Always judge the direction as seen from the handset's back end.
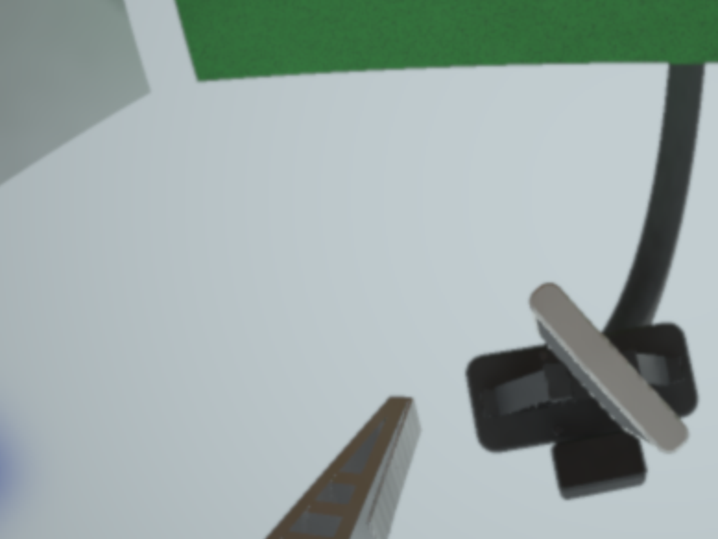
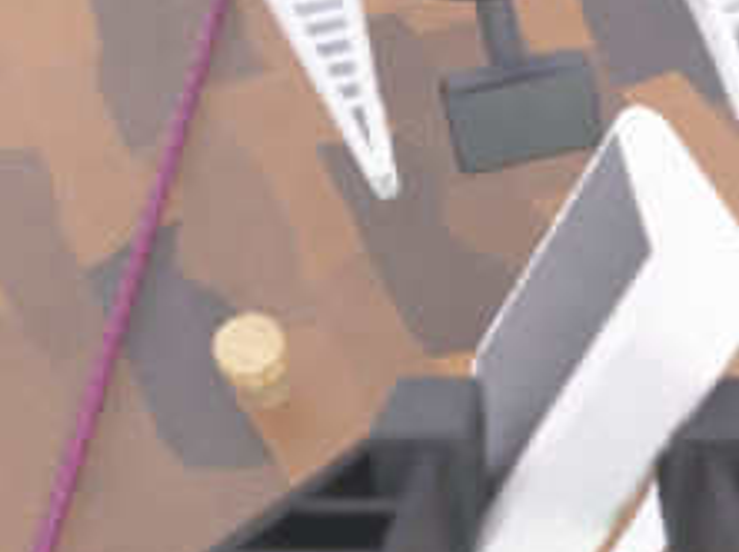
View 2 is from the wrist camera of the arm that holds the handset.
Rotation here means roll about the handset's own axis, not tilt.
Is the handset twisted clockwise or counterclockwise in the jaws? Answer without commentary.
Clockwise
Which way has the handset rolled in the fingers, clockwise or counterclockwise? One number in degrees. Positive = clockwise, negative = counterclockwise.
31.2
